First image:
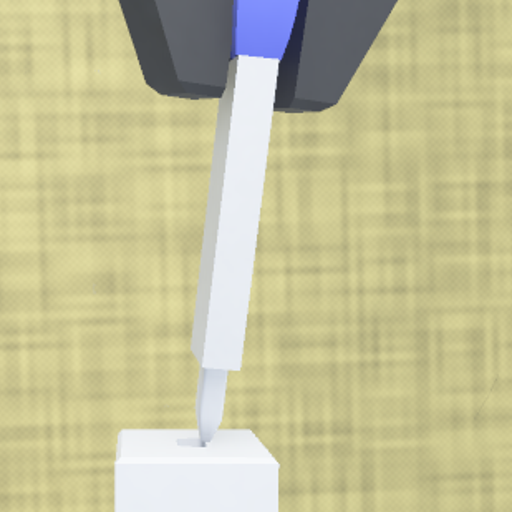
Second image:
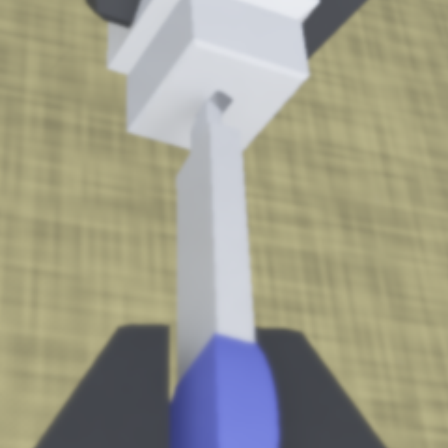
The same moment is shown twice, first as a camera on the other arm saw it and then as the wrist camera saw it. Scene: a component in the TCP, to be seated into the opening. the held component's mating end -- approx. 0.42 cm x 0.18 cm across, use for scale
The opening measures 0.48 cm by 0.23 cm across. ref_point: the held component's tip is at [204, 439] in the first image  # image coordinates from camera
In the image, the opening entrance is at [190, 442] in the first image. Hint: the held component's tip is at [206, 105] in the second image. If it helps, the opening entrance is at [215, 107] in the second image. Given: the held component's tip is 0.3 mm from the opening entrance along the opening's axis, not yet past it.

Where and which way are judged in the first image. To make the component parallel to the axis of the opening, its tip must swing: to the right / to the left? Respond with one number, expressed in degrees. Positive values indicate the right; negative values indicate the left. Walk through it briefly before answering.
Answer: Tip at [204, 439]
30 mm back along its center line: [249, 59]
If it were straight, that would be at [207, 65]
The difference has a component of 41.5 px to the right
At about 12.9 px/mm, that's 41.5 / 12.9 = 3.2 mm
Its tail end leans asin(3.2 / 30) = 6° that way, so its tip points to the left
So: 6

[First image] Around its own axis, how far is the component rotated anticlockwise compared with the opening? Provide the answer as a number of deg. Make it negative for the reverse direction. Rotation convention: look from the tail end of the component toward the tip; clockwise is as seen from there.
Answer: 4

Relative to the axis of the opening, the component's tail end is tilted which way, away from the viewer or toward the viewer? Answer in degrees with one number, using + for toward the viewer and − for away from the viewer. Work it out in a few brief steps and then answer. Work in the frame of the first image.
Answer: If it were straight, the component would be seen about 81° from end-on
It's seen about 75° from end-on
Its tail end leans 81 - 75 = 6° toward the viewer, so its tip points away from the viewer
So: 6

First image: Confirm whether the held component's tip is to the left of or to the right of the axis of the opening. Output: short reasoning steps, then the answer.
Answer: Tip at [204, 439], opening at [190, 442]
Gap along the axis ≈ 0.3 mm
Pushed straight in, it lands at [204, 442]
Its miss has a component of 13.6 px to the right
Scale that way ≈ 12.2 px/mm
Offset = 13.6 / 12.2 = 1.1 mm
So: Right
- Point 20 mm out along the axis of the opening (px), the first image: [192, 196]
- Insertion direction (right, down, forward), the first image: [0.00, 1.00, 0.07]
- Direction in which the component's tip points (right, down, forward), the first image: [-0.10, 0.98, 0.19]
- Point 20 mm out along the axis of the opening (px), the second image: [229, 287]
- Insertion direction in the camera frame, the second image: [-0.01, -0.77, 0.64]
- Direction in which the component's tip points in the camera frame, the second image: [0.03, -0.66, 0.75]
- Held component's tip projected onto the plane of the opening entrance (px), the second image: [206, 103]
